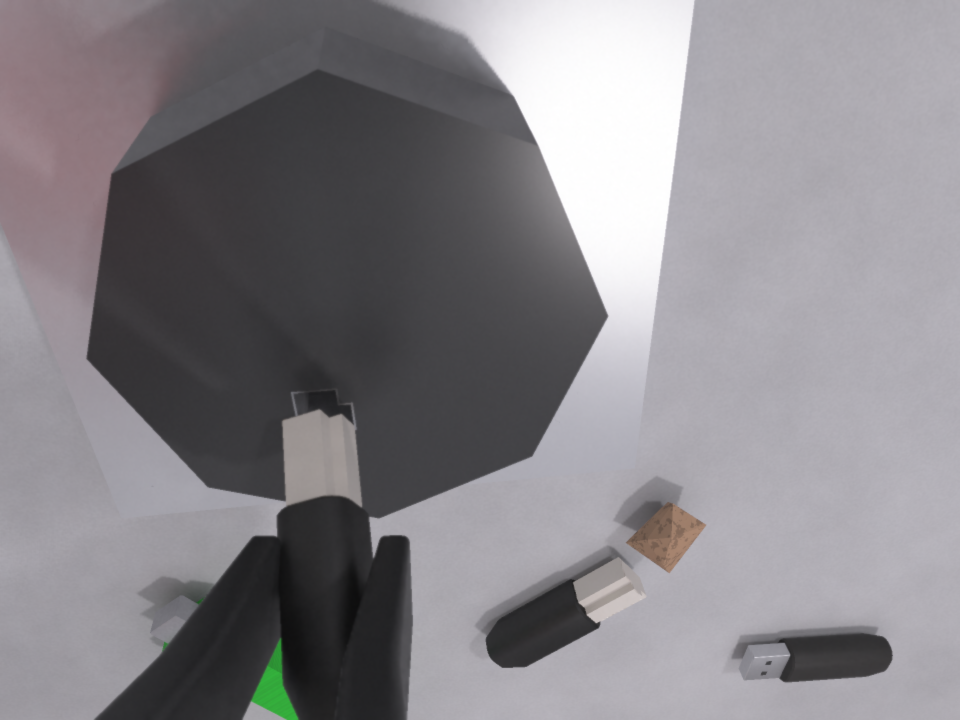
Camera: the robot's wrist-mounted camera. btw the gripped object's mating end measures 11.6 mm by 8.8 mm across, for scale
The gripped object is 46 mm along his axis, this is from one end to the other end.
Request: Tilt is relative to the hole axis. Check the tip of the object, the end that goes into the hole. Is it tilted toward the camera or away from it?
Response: Toward the camera
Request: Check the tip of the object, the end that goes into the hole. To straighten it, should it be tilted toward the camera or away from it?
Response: Away from it
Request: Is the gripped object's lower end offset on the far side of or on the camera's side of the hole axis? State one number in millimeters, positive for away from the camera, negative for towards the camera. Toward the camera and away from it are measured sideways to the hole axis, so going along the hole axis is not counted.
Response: -1.8
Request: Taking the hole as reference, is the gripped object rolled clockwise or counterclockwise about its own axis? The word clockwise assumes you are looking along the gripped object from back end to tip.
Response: counterclockwise
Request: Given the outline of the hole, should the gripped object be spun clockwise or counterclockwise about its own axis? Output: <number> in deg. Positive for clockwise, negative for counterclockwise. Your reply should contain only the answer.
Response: 19
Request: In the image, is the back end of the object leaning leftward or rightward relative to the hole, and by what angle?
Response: Rightward, 7°
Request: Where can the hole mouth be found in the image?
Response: (319, 419)
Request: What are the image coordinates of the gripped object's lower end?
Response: (317, 427)
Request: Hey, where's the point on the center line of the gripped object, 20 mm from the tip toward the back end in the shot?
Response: (325, 543)
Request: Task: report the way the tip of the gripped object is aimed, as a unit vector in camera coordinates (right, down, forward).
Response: [-0.16, -0.85, 0.50]
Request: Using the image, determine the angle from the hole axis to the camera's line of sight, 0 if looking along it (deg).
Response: 39
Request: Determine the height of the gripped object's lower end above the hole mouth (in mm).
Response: 4.4
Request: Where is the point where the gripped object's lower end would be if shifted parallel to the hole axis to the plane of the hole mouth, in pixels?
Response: (318, 411)
